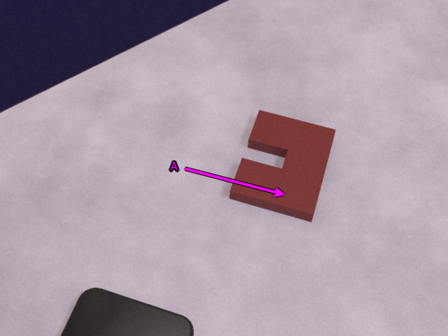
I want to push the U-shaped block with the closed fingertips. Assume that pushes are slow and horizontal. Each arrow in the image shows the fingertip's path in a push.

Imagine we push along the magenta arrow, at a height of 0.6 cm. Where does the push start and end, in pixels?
From [185, 168] to [282, 194]

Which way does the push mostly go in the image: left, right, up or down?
right

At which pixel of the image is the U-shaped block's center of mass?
[286, 163]

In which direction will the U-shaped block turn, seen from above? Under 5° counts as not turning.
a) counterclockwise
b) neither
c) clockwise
a
